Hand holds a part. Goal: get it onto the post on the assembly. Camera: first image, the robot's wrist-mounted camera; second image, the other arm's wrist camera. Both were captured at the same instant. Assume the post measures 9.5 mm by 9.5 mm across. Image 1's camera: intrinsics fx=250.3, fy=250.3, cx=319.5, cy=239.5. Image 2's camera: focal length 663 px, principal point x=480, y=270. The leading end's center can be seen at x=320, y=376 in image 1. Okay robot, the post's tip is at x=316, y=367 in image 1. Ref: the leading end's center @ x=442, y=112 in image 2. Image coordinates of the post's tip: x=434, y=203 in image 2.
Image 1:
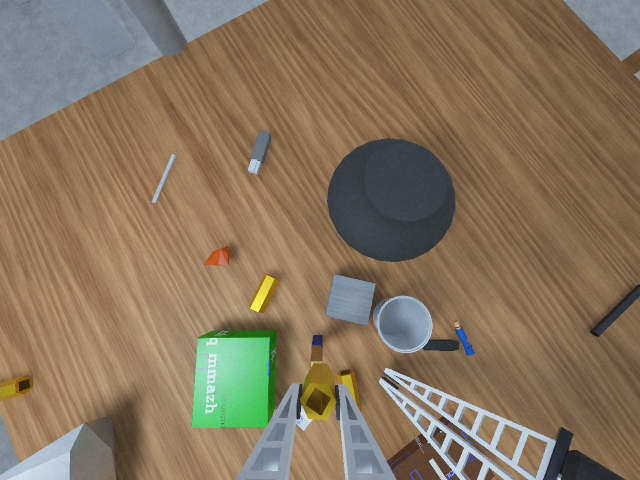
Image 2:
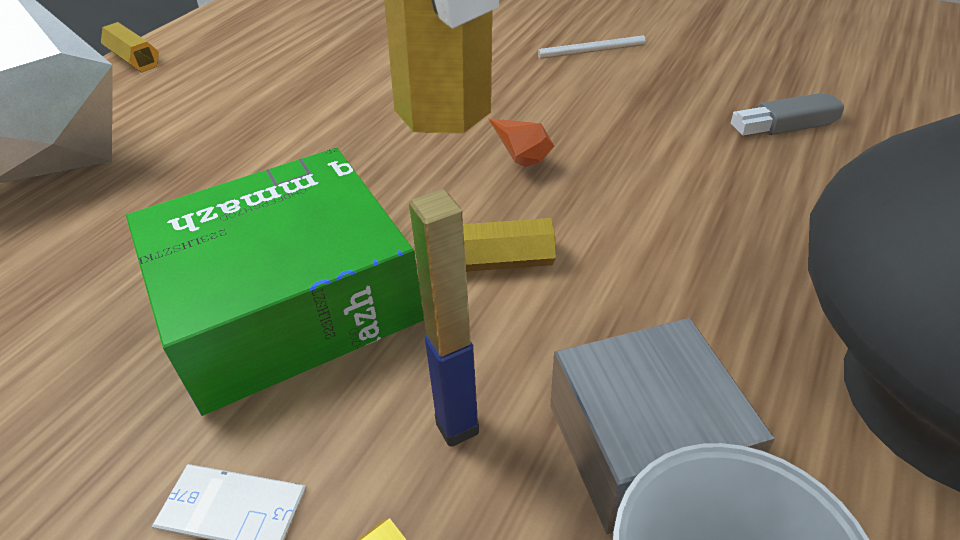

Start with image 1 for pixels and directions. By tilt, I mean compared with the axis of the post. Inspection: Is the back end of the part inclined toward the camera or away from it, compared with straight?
The back end is inclined 2.9° toward the camera.
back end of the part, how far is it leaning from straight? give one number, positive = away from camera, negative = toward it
-2.9°
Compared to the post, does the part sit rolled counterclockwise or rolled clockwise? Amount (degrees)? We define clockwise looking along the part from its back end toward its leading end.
Clockwise, 30.7°
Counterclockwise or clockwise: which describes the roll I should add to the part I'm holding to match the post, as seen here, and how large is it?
Counterclockwise, 30.7°.
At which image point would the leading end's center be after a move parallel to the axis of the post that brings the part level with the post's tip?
x=320, y=364
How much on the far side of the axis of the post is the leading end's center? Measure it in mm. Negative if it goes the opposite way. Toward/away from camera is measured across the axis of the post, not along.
-2.3
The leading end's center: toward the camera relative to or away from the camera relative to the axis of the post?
Toward
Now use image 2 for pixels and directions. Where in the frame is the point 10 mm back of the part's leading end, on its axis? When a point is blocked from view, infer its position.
x=440, y=64
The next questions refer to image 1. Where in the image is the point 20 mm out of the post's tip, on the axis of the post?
x=315, y=377
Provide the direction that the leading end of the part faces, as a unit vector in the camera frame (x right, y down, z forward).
[0.03, 0.21, 0.98]
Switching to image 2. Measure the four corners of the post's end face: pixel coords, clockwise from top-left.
x=411, y=199, x=443, y=188, x=458, y=207, x=426, y=219
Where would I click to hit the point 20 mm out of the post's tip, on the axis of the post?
x=427, y=126
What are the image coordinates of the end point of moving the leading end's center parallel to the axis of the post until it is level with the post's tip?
x=450, y=208
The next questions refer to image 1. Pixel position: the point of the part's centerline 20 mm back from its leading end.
x=319, y=387
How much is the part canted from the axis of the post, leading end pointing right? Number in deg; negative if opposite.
+1.5
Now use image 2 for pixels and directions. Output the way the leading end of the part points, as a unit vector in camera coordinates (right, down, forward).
[0.00, 0.75, 0.66]
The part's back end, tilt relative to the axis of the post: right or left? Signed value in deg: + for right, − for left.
+2.2
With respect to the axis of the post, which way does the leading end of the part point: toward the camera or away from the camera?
Toward
